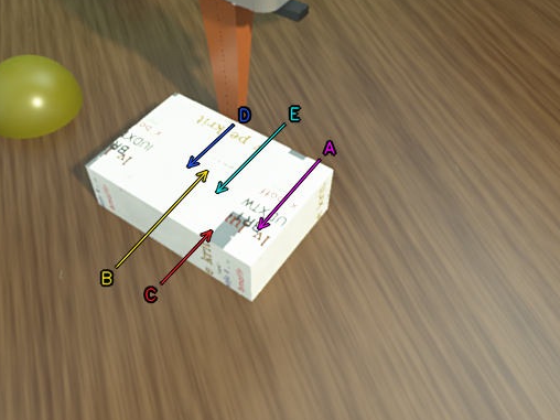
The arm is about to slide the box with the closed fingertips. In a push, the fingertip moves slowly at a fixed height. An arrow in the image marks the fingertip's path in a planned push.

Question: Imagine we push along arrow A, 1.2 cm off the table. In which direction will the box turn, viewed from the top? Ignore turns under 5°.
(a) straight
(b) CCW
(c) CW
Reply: c
